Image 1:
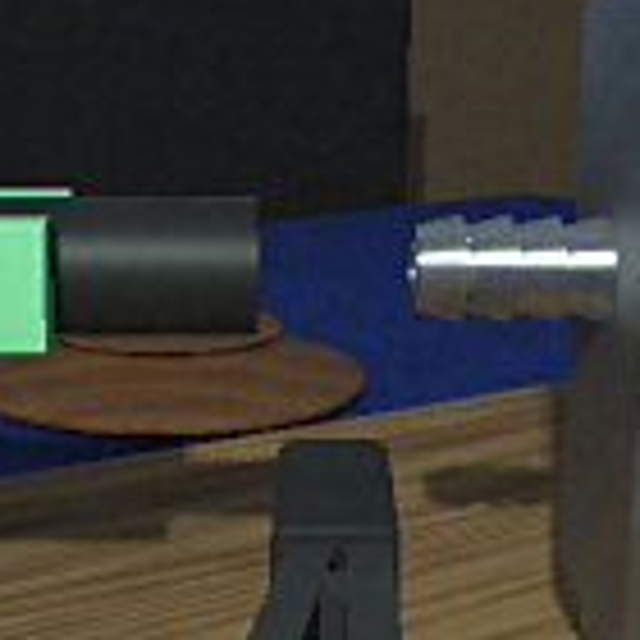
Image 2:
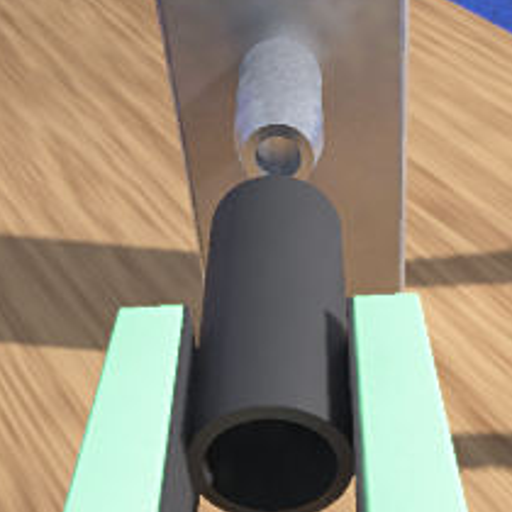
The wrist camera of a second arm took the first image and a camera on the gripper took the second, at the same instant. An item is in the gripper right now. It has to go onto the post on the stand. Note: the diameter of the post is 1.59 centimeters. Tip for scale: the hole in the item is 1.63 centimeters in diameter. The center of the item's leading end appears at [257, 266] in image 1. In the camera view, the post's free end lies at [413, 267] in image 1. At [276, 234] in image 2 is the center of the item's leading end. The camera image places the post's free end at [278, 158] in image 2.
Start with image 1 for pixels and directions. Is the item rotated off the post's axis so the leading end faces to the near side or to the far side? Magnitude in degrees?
0 degrees
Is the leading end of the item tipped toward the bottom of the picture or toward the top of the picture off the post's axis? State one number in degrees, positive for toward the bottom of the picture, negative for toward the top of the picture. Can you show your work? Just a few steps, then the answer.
Leading end at [257, 266]
20 mm back along its center line: [121, 266]
If it were straight, that would be at [121, 266]
The difference has a component of 0.0 px toward the bottom of the picture
At about 6.82 px/mm, that's 0.0 / 6.82 = 0.0 mm
Its rear end leans asin(0.0 / 20) = 0° that way
=> 0
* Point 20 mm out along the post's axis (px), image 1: [277, 267]
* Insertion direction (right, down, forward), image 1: [1.00, 0.00, 0.06]
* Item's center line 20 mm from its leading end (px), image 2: [274, 313]
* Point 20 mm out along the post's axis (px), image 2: [276, 223]
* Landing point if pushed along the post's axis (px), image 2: [278, 158]
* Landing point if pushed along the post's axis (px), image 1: [413, 267]
